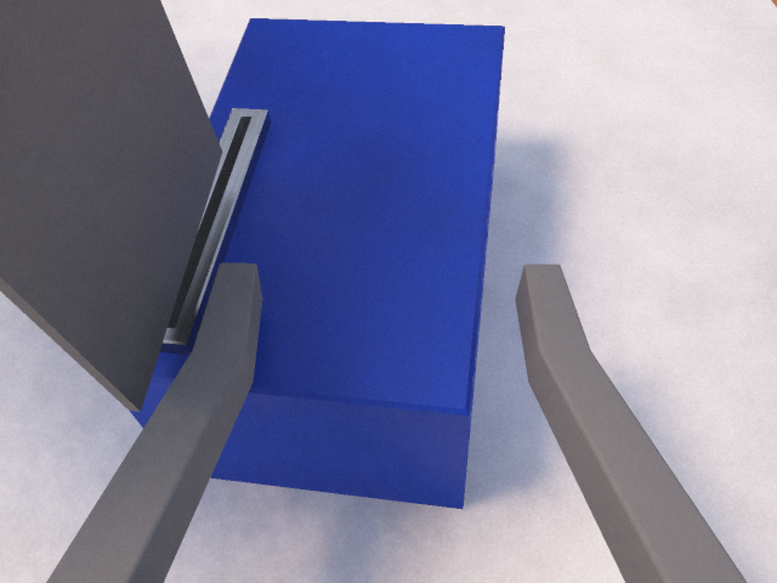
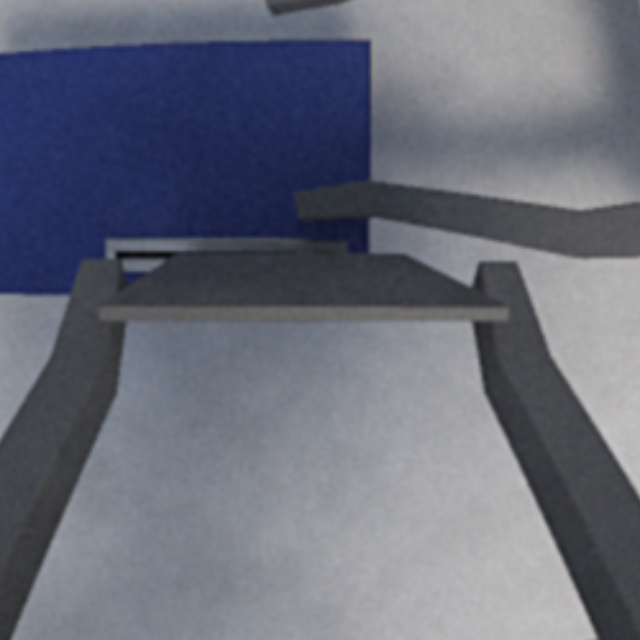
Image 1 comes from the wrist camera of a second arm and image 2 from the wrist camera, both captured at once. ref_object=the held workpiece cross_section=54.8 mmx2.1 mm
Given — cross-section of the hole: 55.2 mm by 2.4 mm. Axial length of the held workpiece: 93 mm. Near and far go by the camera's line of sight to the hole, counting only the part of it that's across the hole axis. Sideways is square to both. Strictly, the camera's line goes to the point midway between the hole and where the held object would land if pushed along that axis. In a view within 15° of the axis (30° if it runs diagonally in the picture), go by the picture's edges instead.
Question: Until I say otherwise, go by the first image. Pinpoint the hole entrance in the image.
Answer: (211, 211)
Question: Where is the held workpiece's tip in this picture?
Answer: (180, 269)
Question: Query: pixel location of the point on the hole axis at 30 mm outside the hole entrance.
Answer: (164, 89)
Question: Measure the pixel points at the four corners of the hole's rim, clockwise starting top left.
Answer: (241, 116), (251, 116), (174, 328), (161, 327)
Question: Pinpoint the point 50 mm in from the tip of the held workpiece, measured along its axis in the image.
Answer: (47, 53)
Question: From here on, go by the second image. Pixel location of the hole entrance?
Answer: (222, 255)
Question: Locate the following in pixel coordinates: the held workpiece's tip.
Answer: (291, 256)
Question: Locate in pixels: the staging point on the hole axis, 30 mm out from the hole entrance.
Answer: (200, 266)
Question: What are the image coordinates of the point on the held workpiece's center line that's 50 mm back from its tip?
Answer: (297, 279)
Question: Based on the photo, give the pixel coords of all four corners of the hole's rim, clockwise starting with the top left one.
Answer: (115, 250), (334, 251), (334, 261), (115, 260)
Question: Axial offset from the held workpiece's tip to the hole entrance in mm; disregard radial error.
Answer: 3.7 mm
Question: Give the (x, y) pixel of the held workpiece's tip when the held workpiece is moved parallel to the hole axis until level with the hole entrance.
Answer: (292, 255)
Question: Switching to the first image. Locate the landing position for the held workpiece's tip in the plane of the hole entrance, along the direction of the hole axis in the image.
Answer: (186, 281)
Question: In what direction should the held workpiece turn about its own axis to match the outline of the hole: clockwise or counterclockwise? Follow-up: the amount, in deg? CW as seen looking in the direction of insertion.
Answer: 0°
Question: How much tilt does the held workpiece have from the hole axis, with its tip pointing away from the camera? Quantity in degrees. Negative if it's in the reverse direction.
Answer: 5
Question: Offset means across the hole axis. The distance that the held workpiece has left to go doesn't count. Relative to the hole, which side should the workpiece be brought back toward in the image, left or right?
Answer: Right
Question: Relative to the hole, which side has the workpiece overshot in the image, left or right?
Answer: Left
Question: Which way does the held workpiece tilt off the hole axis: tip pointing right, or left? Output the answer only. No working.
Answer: right
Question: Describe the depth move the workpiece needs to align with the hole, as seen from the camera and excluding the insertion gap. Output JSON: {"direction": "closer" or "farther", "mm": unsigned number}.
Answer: {"direction": "farther", "mm": 14.4}
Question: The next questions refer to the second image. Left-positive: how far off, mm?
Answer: -17.3 mm
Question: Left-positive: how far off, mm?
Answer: -17.3 mm
